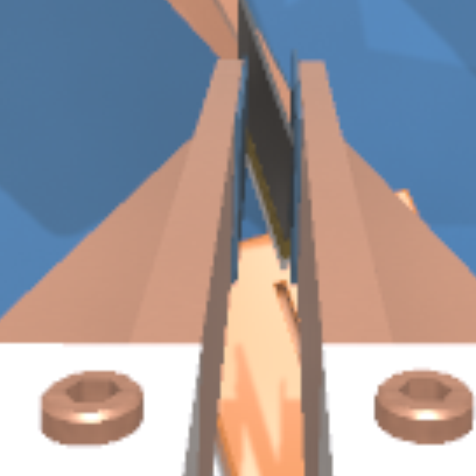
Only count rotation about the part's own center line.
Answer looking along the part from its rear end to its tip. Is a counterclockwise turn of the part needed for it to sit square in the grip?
No
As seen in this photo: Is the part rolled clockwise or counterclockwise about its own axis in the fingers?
Counterclockwise
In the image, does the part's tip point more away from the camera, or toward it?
Away
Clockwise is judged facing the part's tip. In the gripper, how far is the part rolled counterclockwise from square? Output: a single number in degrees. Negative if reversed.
-19
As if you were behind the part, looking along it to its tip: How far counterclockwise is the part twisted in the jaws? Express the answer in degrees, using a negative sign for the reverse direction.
19
